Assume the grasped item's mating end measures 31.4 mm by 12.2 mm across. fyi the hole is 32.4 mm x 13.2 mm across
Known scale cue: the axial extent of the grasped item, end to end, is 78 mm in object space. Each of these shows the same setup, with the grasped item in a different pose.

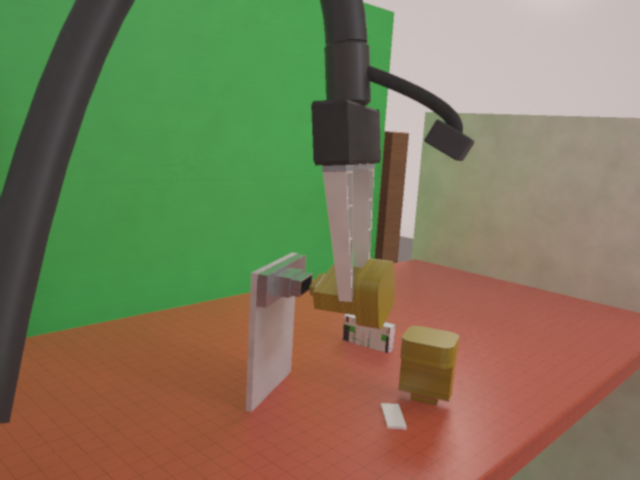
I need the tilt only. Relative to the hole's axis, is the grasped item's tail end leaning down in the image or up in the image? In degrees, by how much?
0°

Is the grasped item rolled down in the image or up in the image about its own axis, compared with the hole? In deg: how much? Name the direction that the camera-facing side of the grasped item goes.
Down, 17°

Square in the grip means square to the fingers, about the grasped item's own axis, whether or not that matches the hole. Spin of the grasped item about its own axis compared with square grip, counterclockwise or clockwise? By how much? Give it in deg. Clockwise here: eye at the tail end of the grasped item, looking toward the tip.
Counterclockwise, 18°

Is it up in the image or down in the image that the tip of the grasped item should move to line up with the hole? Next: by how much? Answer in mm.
Down, 2.0 mm

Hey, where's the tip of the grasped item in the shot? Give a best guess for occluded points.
[315, 284]

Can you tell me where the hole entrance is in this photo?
[306, 285]

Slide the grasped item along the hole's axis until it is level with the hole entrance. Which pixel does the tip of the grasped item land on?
[306, 283]

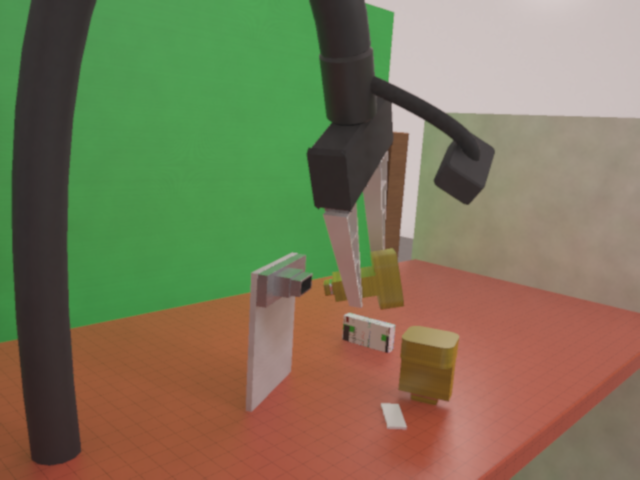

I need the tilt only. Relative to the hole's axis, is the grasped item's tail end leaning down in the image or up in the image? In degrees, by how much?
Up, 17°

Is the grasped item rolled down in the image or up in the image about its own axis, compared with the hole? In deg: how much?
Up, 2°

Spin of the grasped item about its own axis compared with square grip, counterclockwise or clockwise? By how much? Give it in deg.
Clockwise, 29°

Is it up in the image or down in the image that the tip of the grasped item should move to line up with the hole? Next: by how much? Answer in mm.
Up, 0.2 mm

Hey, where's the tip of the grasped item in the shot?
[324, 288]

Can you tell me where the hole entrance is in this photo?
[306, 285]

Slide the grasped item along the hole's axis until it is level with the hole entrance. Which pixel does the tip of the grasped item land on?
[307, 285]

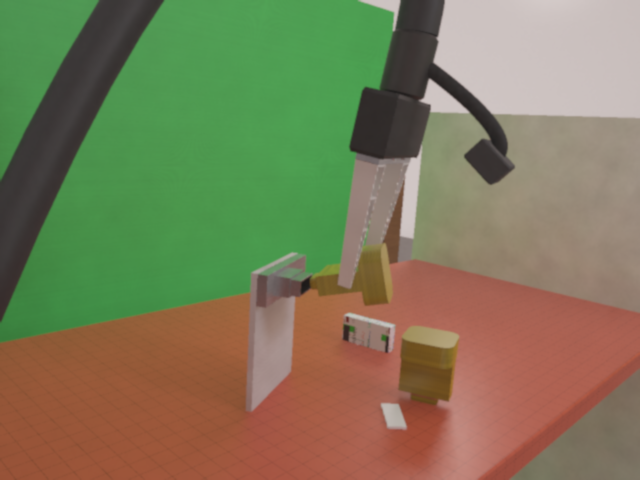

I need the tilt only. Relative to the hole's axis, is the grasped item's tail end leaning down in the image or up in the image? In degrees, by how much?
Up, 15°

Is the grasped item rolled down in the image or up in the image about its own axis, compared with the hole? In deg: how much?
Up, 1°

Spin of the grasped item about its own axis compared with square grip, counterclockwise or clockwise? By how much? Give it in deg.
Counterclockwise, 2°

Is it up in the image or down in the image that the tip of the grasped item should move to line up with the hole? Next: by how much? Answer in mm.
Down, 4.9 mm

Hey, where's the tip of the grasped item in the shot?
[313, 281]

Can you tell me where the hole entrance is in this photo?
[306, 285]

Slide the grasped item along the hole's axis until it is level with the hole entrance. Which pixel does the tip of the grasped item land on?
[306, 280]

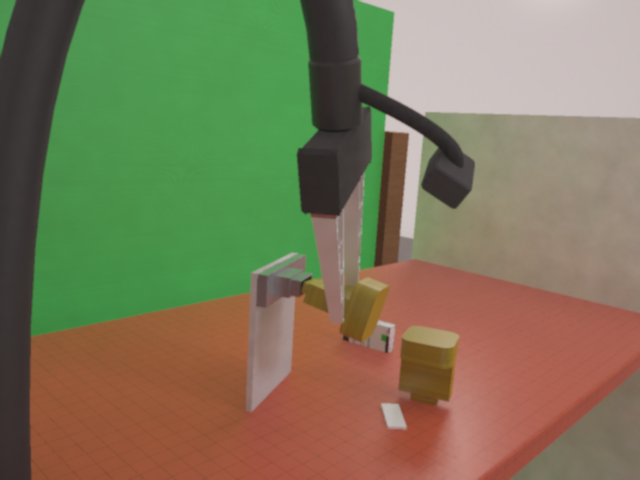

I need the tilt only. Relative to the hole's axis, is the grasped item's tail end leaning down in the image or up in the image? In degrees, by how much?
Down, 13°

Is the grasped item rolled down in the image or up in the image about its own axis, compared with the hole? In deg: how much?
Up, 6°

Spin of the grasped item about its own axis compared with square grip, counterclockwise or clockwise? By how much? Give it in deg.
Clockwise, 23°

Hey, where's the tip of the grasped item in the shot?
[307, 285]

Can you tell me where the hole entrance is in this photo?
[306, 285]

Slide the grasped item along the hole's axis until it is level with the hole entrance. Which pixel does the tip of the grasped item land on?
[305, 285]

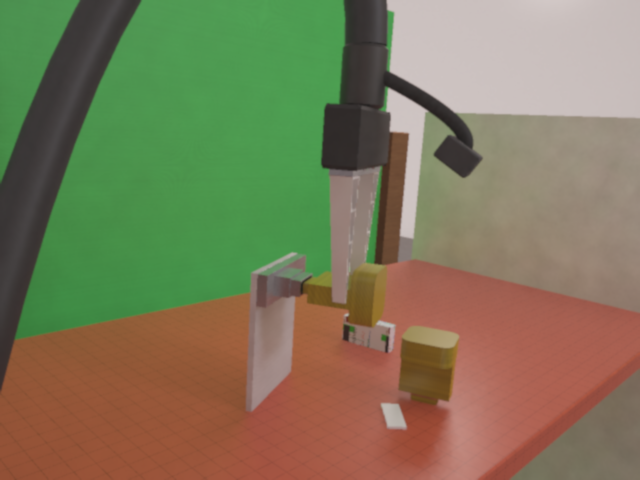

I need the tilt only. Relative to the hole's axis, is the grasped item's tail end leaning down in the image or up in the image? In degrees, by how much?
0°

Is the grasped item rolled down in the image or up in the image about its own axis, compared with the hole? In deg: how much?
0°

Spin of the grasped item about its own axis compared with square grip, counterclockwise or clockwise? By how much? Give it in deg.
0°

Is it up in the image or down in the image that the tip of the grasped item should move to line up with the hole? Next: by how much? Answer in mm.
0.0 mm

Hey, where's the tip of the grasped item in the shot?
[307, 285]

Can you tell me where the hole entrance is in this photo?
[306, 285]

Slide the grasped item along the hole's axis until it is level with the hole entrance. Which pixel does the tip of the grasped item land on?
[306, 285]

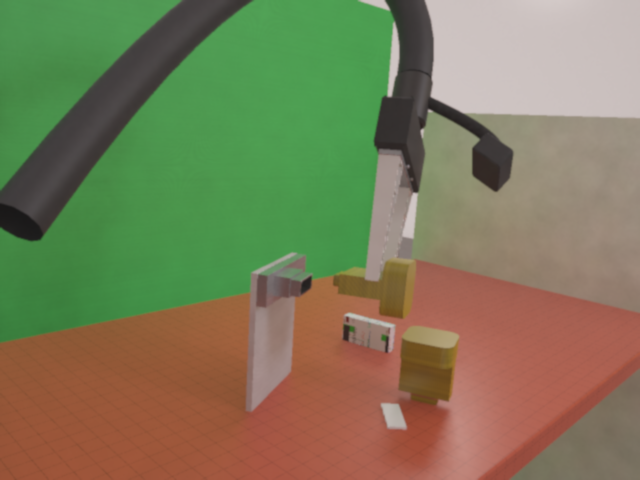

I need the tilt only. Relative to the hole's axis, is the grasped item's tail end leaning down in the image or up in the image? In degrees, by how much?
0°

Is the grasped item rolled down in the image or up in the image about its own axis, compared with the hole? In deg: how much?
Up, 5°

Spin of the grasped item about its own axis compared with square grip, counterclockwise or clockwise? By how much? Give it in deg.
Counterclockwise, 21°

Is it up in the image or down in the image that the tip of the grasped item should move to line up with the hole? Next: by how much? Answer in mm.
Down, 11.6 mm

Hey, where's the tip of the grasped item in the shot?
[337, 278]

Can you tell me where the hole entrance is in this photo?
[306, 285]

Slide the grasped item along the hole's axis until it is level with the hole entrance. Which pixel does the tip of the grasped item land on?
[311, 274]

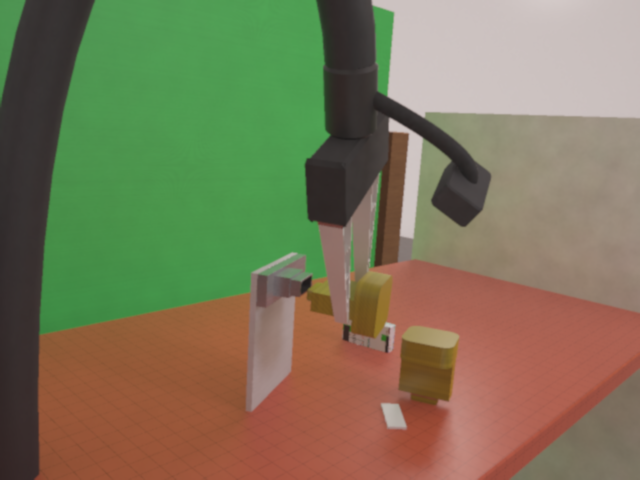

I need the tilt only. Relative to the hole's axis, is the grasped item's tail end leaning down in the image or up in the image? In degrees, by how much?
Down, 3°

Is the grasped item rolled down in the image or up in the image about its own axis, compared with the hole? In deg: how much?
Down, 3°

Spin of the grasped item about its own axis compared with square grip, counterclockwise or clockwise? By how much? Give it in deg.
Clockwise, 20°

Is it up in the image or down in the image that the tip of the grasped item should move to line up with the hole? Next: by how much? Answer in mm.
Up, 5.4 mm

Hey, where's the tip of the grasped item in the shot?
[312, 291]

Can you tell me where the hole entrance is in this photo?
[306, 285]

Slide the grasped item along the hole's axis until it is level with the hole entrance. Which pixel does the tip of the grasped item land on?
[305, 290]

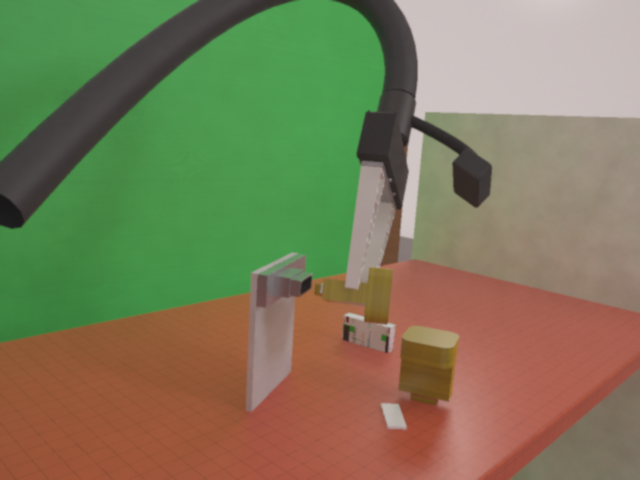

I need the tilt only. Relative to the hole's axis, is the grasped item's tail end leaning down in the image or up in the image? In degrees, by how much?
Up, 2°

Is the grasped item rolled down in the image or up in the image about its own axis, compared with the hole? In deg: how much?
Up, 20°

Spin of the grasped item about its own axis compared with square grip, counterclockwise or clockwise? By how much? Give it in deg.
Counterclockwise, 12°

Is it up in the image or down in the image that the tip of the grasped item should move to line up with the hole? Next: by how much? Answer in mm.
Up, 3.3 mm

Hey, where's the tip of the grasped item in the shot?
[316, 289]

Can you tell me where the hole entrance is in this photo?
[306, 285]

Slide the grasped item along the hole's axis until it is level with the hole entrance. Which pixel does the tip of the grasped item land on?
[306, 288]
